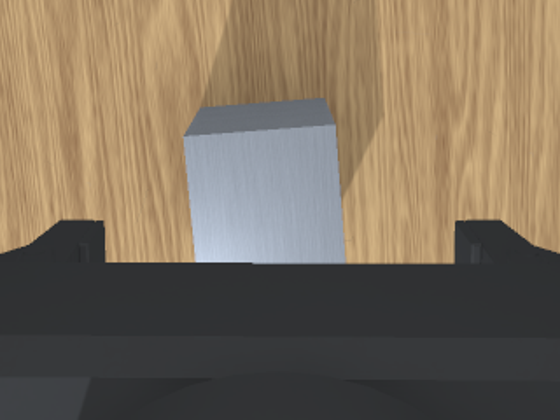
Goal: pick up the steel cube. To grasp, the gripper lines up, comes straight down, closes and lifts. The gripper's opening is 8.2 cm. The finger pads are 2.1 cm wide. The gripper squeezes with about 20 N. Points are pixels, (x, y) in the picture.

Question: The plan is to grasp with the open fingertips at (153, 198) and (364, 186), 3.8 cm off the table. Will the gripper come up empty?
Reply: No.
